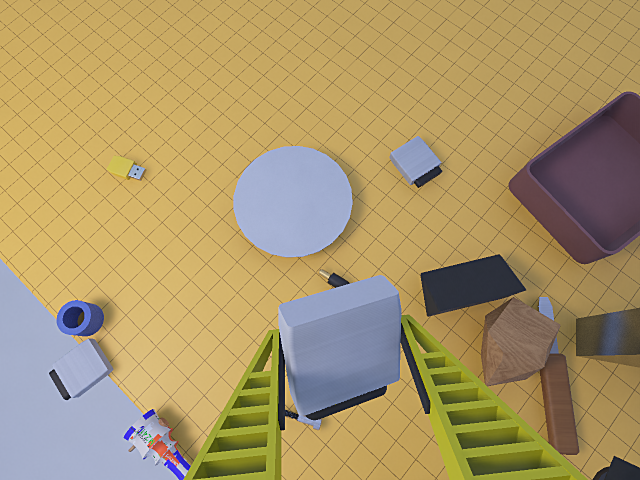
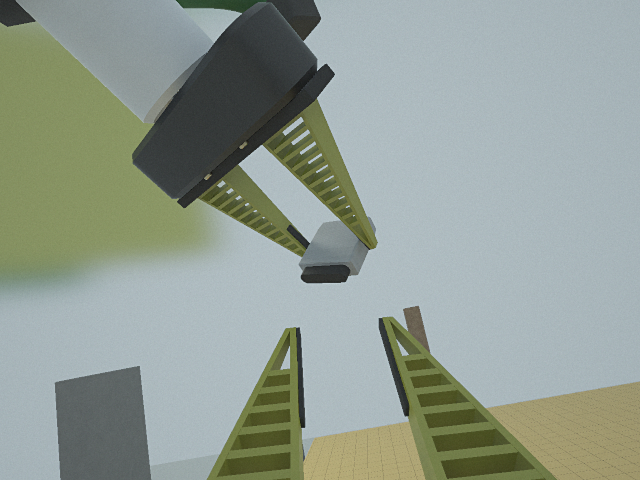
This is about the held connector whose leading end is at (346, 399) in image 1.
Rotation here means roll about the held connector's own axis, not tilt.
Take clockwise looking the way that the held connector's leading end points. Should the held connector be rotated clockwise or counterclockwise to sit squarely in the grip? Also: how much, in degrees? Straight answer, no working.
17 degrees clockwise

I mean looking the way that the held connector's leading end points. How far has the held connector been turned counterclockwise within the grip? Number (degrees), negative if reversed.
17

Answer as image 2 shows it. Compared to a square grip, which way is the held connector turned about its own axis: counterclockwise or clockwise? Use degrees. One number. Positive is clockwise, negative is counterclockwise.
17

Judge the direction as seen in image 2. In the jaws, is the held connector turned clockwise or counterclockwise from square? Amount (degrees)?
17 degrees clockwise
